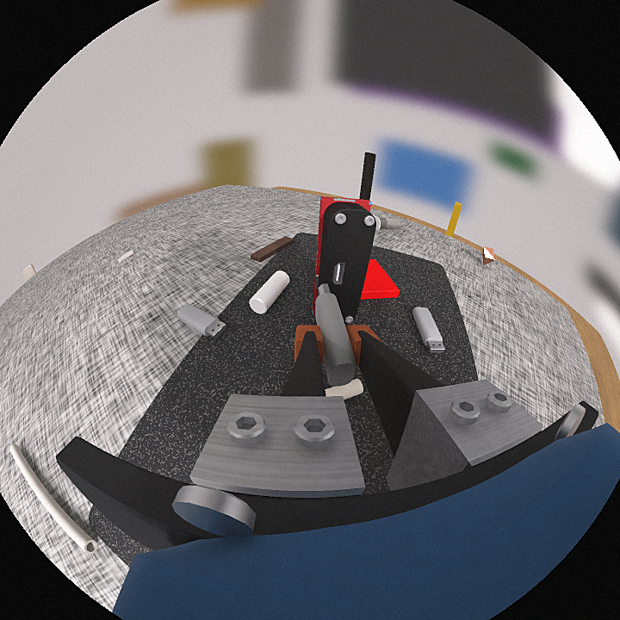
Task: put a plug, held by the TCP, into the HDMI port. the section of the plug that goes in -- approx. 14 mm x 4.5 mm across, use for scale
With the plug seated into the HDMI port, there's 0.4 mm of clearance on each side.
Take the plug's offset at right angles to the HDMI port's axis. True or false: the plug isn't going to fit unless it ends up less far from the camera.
False
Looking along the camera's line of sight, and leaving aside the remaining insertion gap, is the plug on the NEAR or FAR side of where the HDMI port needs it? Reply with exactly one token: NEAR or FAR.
NEAR
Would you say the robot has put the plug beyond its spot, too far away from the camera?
No
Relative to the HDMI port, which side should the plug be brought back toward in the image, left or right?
Right
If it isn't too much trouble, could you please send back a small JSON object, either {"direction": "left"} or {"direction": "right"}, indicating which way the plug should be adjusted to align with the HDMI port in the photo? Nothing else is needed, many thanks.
{"direction": "right"}
